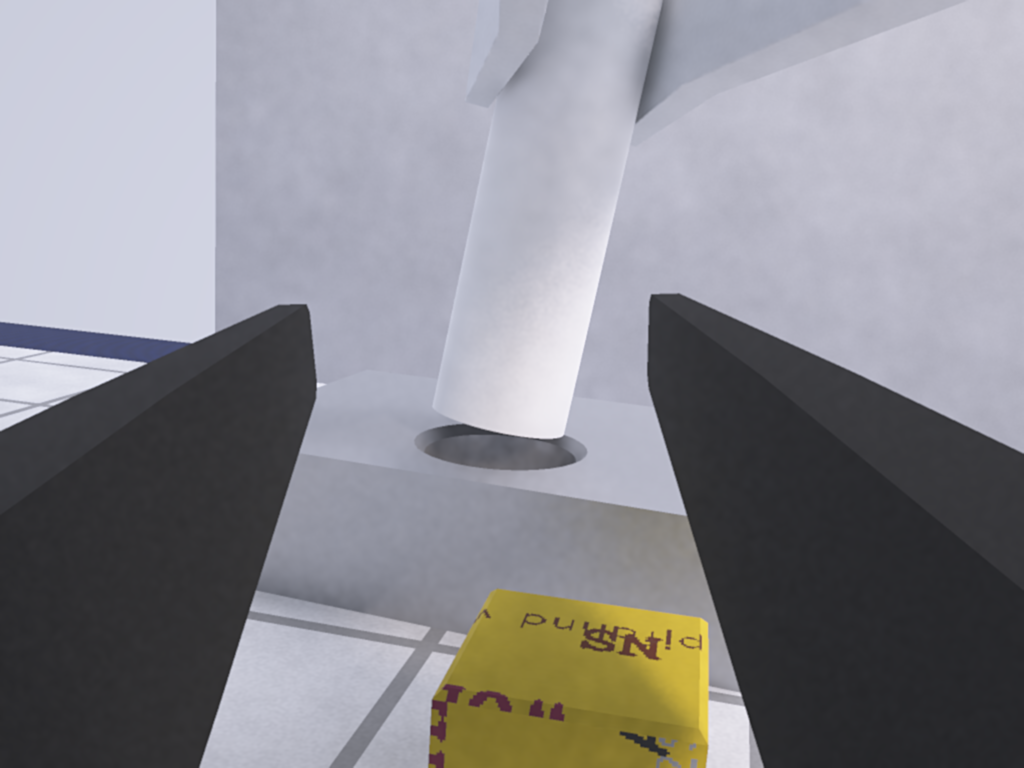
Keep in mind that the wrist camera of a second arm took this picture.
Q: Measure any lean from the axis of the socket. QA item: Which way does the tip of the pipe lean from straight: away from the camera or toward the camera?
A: The tip leans 3° toward the camera.

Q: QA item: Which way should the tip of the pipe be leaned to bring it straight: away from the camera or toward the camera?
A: The tip should be leaned 3° away from the camera.

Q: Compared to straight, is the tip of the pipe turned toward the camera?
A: Yes

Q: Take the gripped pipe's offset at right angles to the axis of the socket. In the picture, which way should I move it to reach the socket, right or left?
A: right

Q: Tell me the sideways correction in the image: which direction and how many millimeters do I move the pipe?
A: Right, 1 mm

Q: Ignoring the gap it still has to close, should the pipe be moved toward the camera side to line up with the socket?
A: Yes

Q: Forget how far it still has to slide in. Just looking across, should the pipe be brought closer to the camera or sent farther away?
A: closer

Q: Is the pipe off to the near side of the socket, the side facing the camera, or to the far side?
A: far

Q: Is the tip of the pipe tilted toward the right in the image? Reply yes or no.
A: no

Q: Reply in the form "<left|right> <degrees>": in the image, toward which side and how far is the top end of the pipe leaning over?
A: right 8

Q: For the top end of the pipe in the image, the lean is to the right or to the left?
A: right
